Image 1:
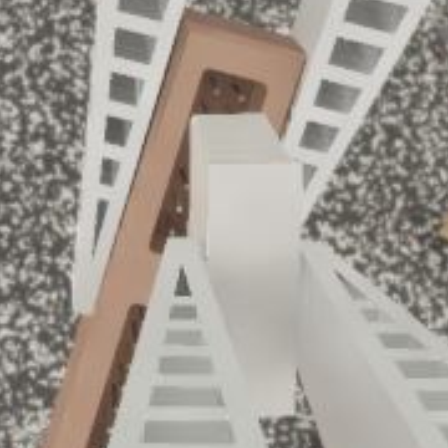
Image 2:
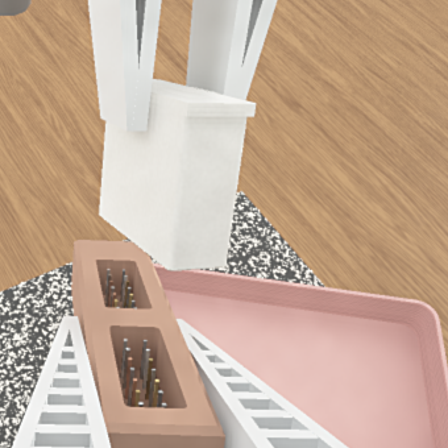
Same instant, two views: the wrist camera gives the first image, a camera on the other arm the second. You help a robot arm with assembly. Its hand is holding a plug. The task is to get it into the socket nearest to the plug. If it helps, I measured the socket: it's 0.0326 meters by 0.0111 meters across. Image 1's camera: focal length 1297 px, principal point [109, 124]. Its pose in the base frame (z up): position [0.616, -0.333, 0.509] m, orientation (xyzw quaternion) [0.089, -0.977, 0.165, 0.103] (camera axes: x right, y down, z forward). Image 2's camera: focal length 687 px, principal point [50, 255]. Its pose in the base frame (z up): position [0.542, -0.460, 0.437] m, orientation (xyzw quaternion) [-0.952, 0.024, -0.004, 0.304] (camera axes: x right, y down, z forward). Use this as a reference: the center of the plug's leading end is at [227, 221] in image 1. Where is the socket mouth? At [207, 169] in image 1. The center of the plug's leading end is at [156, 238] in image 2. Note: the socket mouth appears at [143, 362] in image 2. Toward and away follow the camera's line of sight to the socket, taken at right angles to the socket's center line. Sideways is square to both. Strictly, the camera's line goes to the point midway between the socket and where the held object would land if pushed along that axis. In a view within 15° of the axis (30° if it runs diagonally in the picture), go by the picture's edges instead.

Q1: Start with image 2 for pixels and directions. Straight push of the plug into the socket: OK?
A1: No. Turn the plug 16° clockwise, as seen from its tail end. Then push it straight in.
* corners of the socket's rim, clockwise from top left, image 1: [204, 66], [270, 84], [210, 267], [146, 251]
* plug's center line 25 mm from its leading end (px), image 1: [251, 288]
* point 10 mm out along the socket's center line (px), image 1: [214, 188]
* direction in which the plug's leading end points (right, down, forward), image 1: [-0.03, -0.26, 0.96]
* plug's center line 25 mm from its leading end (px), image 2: [170, 100]
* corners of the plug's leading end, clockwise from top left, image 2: [97, 214], [146, 212], [228, 267], [168, 272]
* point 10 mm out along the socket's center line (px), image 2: [148, 316]
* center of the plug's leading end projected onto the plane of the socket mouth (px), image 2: [143, 362]
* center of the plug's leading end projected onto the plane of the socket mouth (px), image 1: [207, 169]
